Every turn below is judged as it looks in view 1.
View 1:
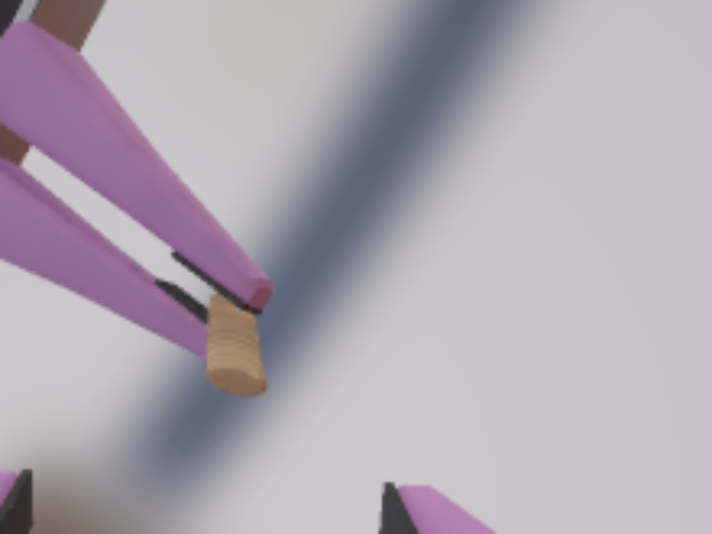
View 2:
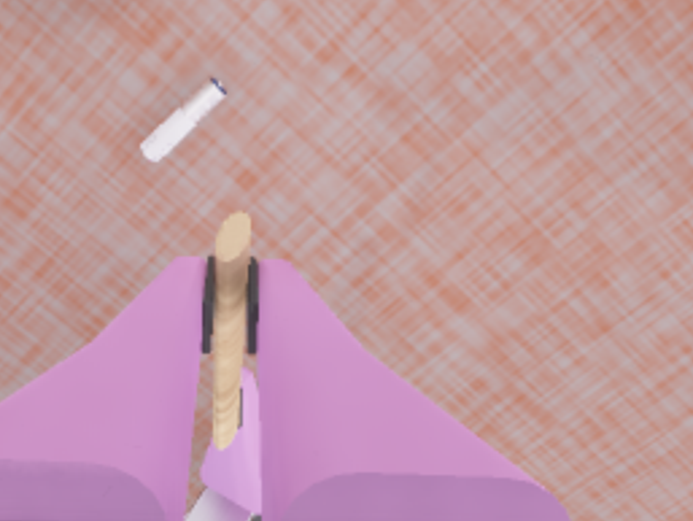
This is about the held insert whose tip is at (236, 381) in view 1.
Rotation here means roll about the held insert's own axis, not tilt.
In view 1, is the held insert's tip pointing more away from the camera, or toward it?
Toward

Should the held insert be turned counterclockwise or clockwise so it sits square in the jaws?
Clockwise

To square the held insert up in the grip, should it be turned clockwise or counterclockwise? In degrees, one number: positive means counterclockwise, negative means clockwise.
-16
